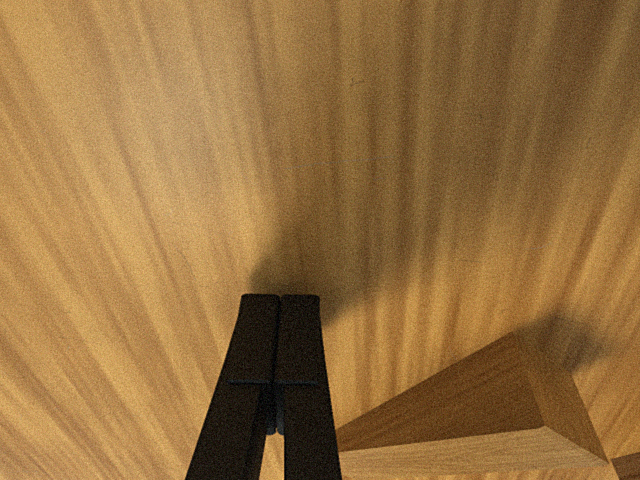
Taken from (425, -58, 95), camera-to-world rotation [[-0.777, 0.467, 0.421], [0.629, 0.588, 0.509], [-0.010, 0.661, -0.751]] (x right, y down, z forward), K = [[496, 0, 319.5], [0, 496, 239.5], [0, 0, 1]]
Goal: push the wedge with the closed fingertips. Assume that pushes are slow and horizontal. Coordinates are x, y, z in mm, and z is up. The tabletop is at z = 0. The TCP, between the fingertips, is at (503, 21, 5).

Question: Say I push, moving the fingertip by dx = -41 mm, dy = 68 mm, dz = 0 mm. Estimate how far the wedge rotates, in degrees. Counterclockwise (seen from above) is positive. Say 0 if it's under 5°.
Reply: -31
